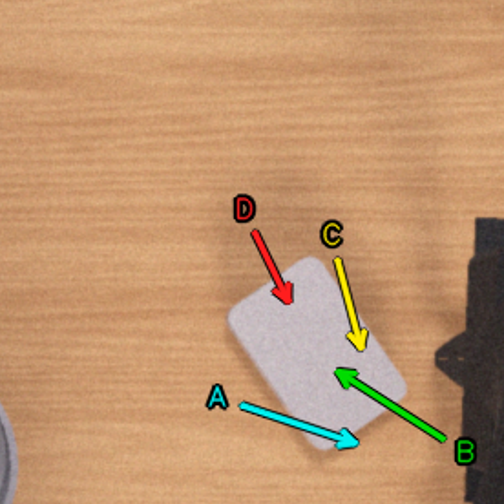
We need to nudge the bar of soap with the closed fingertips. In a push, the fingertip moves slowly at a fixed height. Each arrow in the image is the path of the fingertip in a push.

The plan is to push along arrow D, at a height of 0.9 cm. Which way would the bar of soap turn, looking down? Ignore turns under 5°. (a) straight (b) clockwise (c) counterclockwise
a
